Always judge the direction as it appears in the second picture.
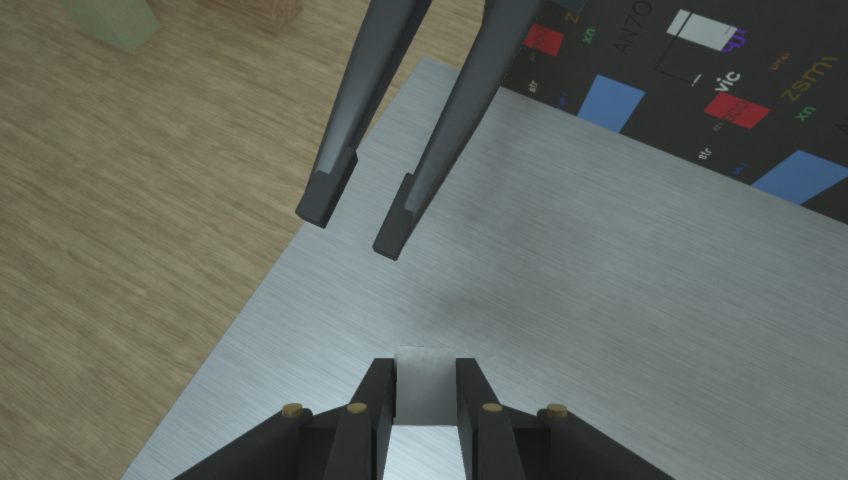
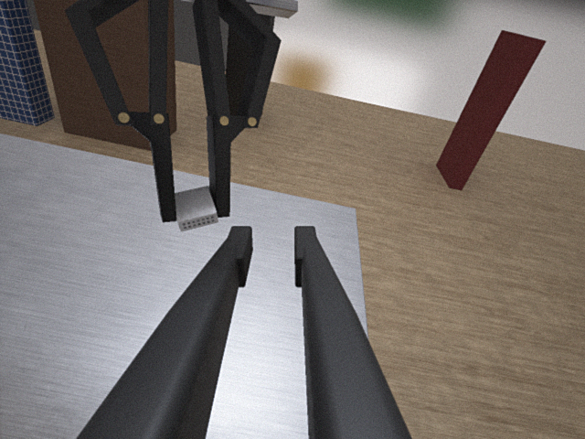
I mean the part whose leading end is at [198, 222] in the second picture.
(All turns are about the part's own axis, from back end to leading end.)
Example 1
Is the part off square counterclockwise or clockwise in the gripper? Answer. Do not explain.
counterclockwise
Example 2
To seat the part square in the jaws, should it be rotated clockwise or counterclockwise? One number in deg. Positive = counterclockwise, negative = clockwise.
-12
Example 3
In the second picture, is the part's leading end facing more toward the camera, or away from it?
toward
